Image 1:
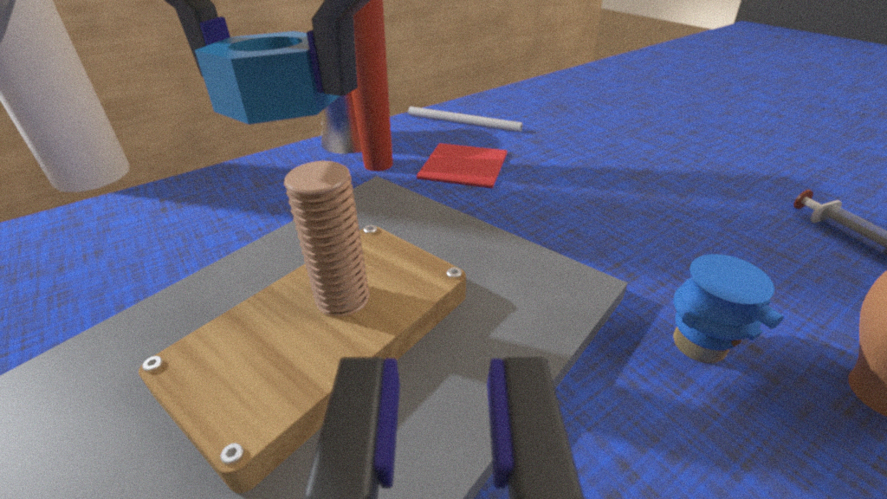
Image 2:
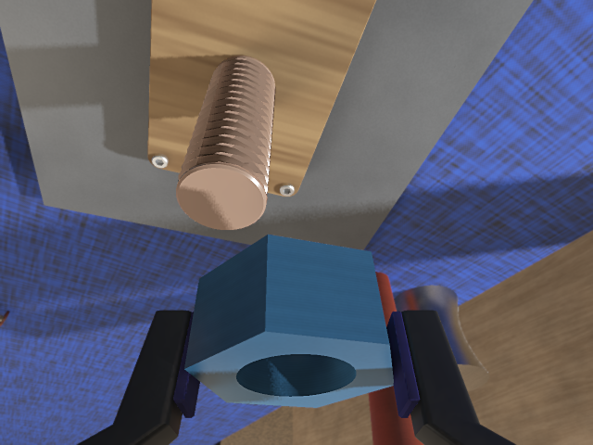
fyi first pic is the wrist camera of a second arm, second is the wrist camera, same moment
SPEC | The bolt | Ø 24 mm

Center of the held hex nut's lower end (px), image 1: (279, 103)
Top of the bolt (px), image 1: (317, 174)
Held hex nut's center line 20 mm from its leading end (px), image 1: (266, 44)
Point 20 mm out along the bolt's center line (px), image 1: (306, 121)
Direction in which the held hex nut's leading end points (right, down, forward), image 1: [0.03, 0.82, 0.57]
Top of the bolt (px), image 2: (221, 201)
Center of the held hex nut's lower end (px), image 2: (294, 290)
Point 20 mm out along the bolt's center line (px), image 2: (208, 264)
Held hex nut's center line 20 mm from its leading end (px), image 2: (296, 375)
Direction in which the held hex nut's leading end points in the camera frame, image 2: [-0.03, -0.75, 0.66]
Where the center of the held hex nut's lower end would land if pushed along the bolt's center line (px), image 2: (294, 227)
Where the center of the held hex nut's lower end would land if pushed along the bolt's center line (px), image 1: (292, 155)
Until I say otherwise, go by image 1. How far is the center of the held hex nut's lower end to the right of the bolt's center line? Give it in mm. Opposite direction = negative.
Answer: -7.3
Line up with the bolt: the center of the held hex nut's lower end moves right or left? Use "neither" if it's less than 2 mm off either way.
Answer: Right
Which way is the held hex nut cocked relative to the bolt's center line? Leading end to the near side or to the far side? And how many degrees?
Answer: Near side, 3°
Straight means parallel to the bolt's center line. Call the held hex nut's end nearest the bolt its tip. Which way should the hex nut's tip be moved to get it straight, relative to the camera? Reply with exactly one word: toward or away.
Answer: away
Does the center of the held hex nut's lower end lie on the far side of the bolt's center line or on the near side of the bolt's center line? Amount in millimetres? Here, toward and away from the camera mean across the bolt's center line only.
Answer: Far side, 19.8 mm
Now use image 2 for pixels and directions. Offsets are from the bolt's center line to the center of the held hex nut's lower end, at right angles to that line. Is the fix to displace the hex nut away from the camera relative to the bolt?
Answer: No
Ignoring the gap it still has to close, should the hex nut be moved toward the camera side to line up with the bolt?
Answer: Yes
